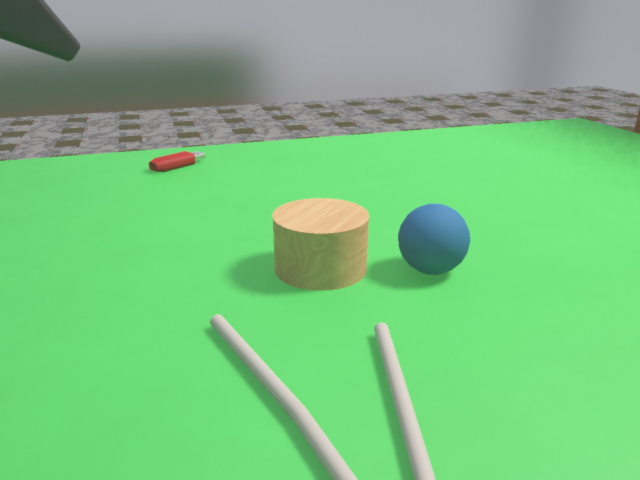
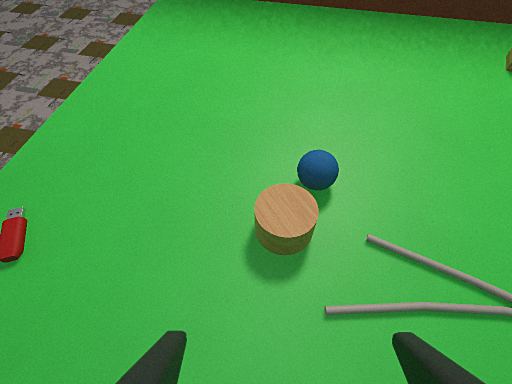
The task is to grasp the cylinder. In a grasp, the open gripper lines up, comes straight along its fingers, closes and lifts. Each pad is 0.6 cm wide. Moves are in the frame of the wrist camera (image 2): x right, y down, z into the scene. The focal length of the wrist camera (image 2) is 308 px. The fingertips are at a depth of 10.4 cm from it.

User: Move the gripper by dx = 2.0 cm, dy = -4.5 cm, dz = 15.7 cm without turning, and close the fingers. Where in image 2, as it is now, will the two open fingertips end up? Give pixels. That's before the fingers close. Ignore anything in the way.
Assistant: [251, 197] and [333, 197]

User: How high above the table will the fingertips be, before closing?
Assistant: 1.3 cm

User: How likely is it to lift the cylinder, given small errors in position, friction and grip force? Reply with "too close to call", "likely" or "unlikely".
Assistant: likely

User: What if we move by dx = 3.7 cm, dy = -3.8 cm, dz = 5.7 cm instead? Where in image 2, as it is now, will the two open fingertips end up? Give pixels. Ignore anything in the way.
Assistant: [281, 212] and [413, 212]

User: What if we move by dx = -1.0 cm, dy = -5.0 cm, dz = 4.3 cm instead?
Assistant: [185, 191] and [330, 191]

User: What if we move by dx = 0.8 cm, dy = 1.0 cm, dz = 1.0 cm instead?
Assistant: [215, 351] and [402, 352]

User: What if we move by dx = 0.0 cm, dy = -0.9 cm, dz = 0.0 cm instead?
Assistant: [186, 311] and [392, 312]
